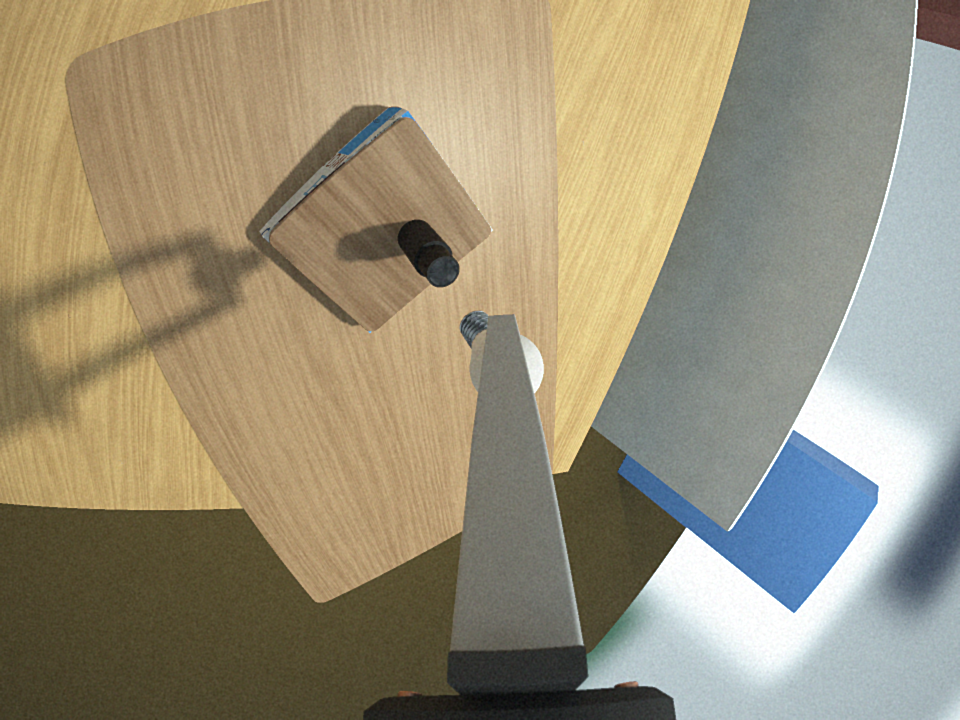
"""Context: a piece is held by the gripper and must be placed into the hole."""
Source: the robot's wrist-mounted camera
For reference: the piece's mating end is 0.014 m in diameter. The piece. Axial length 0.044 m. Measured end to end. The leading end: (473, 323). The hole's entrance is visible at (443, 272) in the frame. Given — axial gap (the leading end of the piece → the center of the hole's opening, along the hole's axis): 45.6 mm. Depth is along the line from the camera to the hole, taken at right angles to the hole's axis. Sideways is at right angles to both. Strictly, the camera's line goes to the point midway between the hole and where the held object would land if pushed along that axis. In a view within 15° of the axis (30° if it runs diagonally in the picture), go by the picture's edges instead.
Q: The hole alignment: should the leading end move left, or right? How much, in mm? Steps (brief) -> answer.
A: Leading end at (473, 323), hole at (443, 272)
Gap along the axis ≈ 45.6 mm
Pushed straight in, it lands at (437, 275)
Its miss has a component of 6.5 px left
Scale that way ≈ 2.01 px/mm
Offset = 6.5 / 2.01 = 3.2 mm
Answer: 3.2 mm right
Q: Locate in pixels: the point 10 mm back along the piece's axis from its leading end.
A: (483, 336)
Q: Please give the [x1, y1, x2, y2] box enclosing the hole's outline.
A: [429, 258, 457, 285]
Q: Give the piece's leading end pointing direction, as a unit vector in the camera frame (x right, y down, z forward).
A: [-0.42, -0.60, 0.68]
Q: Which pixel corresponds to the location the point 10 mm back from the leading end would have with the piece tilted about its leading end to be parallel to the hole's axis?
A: (483, 336)
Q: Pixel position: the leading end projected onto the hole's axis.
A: (480, 319)
